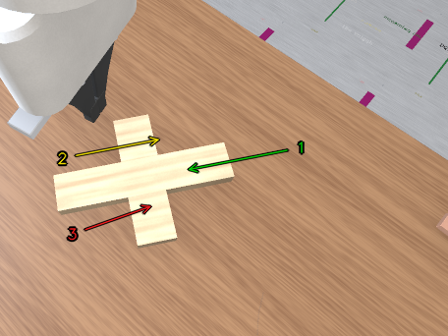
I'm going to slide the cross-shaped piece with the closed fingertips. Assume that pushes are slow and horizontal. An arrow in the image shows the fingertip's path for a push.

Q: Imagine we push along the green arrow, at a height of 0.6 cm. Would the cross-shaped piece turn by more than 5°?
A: No.
